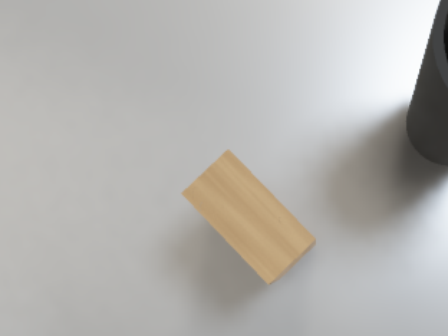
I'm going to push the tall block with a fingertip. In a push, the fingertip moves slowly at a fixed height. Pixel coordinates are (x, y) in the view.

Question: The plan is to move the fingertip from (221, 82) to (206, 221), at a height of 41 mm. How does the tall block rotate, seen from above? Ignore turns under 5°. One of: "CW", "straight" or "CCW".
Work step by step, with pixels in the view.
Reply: In the view, it goes mostly down.
The center of mass is at (257, 222).
The push's line passes left of the center of mass.
Pushing down, left of the center of mass, turns it counterclockwise.
Answer: CCW
